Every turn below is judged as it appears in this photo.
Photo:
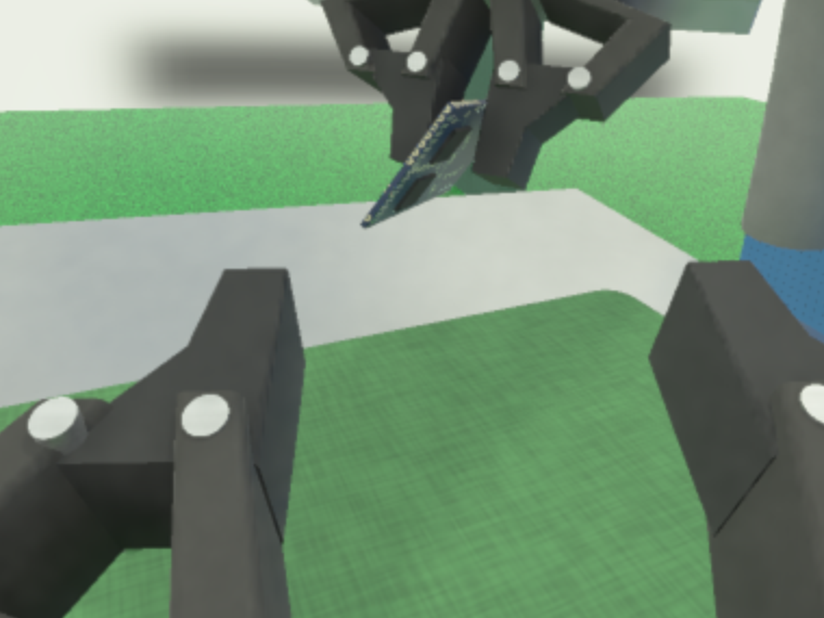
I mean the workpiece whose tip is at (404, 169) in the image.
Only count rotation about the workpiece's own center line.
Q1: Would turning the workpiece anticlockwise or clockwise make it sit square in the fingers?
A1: Anticlockwise
